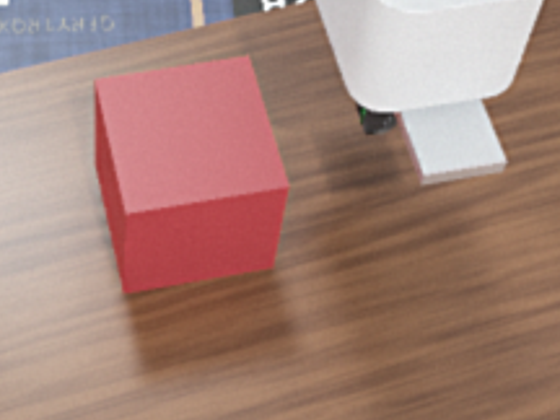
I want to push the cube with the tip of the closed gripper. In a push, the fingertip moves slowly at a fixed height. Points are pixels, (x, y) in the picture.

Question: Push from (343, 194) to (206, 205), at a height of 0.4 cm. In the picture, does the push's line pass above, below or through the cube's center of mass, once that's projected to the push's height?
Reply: Through it

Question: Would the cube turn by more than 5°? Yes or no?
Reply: No
